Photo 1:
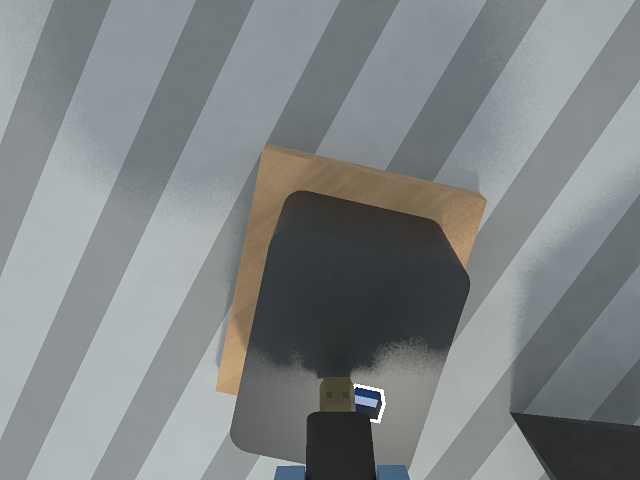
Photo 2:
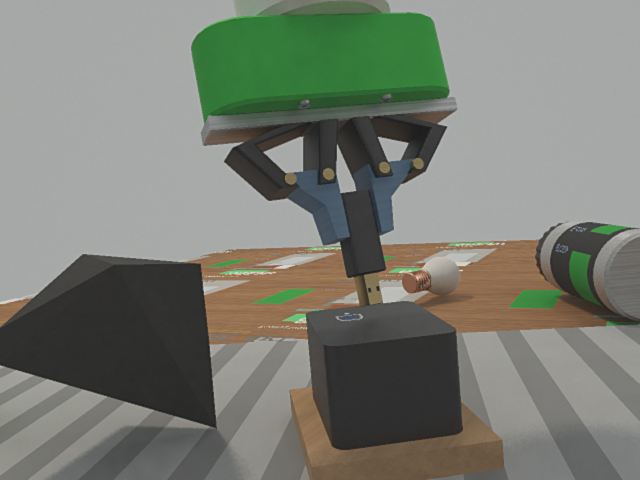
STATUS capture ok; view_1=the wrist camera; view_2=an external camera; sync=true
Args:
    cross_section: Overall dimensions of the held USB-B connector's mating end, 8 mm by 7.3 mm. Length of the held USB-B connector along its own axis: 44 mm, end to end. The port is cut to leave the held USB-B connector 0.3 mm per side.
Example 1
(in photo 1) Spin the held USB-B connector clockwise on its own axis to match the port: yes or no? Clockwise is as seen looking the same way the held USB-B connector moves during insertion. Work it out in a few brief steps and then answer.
Across its leading end, its midline runs from [319, 387] to [353, 387]
Matched to the port, that would run from [319, 385] to [353, 390]
So it's rolled about 13° anticlockwise
Answer: yes

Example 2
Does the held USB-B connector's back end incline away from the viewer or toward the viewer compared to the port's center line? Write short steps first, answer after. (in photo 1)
Leading end at [336, 387]
20 mm back along its center line: [339, 460]
If it were straight, that would be at [336, 443]
The difference has a component of 19.0 px away from the viewer
At about 4.16 px/mm, that's 19.0 / 4.16 = 4.6 mm
Its back end leans asin(4.6 / 20) = 13° that way, so its leading end points toward the viewer
Answer: away

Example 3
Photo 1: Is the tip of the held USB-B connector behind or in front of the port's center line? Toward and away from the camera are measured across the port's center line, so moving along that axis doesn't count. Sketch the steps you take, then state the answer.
Photo 1: leading end at [336, 387], port at [364, 402]
Photo 2: leading end at [372, 304], port at [350, 317]
Let g be the gap along the axis, d the offset away from photo 1's camera, and s the offset to the right in photo 1
s ≈ -6.4 mm
In photo 1 it looks -3.8 mm out along the axis: 0.56 g + 0.83 d + 0.03 s = -3.8
In photo 2 it looks 4.3 mm out along the axis: 0.98 g + 0.2 d - 0.09 s = 4.3
Solving: g = 5.4 mm, d = -8.0 mm
Answer: in front
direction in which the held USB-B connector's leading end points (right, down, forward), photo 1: [0.00, -0.52, 0.85]
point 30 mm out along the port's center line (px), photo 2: [343, 242]
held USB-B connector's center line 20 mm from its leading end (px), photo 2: [362, 254]
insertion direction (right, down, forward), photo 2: [0.08, 0.99, 0.09]
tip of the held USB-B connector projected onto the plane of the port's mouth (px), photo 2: [374, 318]
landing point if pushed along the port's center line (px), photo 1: [336, 375]

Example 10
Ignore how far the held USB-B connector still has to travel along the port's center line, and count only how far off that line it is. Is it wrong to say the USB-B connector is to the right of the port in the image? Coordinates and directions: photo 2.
No

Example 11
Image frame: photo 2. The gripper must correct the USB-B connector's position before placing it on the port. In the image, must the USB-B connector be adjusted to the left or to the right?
To the left

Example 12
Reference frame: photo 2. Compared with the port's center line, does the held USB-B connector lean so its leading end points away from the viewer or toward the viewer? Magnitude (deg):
toward, 11 degrees
